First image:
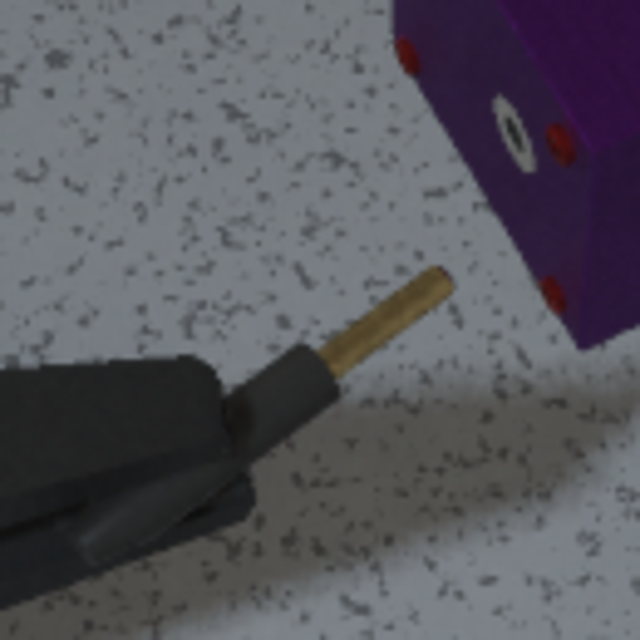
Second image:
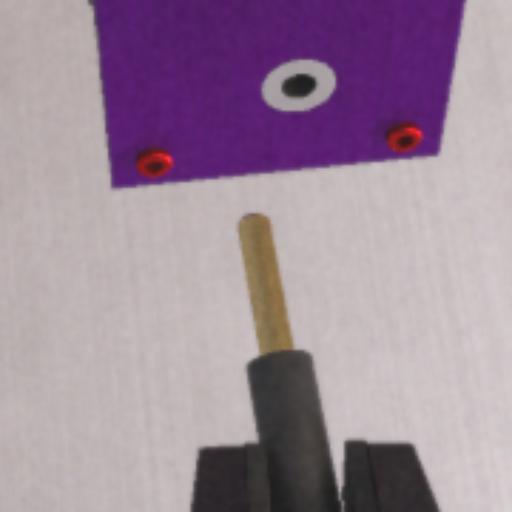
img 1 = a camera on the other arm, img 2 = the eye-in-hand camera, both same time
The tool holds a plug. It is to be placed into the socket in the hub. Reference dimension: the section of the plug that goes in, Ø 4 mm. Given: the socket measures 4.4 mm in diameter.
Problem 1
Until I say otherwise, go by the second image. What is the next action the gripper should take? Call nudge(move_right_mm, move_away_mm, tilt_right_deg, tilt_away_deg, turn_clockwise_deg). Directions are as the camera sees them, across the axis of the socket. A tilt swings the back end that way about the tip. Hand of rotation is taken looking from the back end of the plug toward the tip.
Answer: nudge(8.6, -6.9, 1, -13, 0)
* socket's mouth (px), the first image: (514, 134)
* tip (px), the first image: (446, 276)
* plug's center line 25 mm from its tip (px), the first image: (268, 408)
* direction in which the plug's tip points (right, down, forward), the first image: [0.76, -0.60, 0.25]
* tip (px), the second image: (252, 218)
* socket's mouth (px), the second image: (298, 86)
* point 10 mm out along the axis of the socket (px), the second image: (313, 148)
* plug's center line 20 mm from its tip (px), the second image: (282, 379)
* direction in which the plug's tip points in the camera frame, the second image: [-0.16, -0.86, 0.48]
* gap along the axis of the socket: 12.8 mm
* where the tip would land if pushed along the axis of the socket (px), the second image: (237, 137)
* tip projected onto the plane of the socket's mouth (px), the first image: (549, 228)
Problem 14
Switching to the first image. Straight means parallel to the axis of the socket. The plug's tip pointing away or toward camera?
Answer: away
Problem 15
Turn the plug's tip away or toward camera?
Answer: toward
